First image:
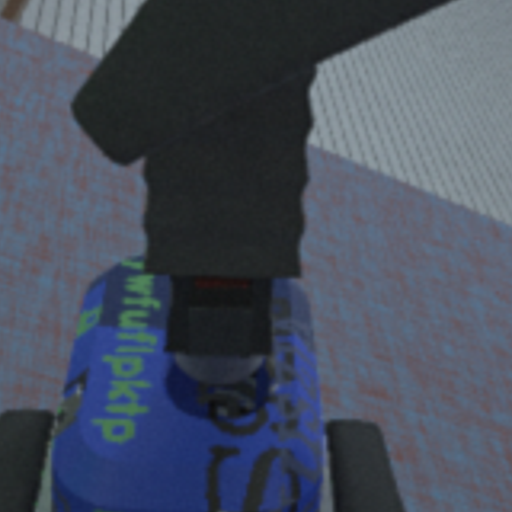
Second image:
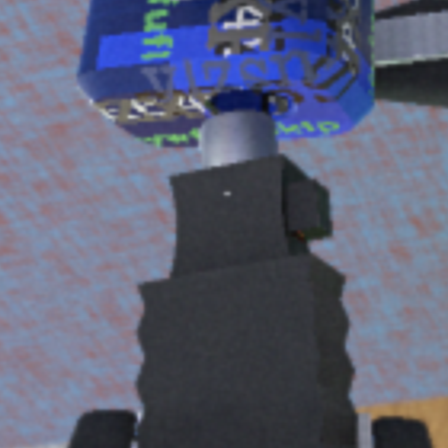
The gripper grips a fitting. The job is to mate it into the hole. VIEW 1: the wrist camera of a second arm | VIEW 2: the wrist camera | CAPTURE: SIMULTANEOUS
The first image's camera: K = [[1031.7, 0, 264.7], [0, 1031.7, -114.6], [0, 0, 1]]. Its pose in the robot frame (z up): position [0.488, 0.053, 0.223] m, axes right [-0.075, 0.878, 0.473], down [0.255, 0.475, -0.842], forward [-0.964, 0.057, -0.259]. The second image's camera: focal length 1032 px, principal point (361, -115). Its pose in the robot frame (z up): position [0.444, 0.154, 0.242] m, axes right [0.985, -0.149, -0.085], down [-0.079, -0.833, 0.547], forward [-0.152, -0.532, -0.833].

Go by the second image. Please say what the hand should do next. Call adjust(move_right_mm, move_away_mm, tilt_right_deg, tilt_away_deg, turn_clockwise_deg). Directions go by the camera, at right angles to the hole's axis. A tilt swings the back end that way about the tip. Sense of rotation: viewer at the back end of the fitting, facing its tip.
adjust(1.2, -0.6, -7, 2, 0)

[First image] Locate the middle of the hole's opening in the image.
(218, 376)

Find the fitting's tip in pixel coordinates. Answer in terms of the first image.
(219, 348)

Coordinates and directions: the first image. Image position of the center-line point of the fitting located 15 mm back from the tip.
(224, 210)

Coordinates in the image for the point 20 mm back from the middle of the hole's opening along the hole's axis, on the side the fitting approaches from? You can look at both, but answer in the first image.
(231, 172)

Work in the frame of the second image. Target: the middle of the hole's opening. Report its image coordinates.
(251, 106)

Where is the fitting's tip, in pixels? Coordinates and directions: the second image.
(238, 124)

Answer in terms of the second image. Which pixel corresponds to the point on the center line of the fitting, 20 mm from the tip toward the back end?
(246, 318)

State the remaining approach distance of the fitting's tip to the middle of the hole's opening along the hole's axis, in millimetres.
2 mm

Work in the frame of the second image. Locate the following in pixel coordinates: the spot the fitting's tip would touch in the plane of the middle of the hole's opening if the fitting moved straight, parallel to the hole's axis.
(239, 107)

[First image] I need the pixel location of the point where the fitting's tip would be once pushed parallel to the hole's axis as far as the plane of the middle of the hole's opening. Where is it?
(218, 365)
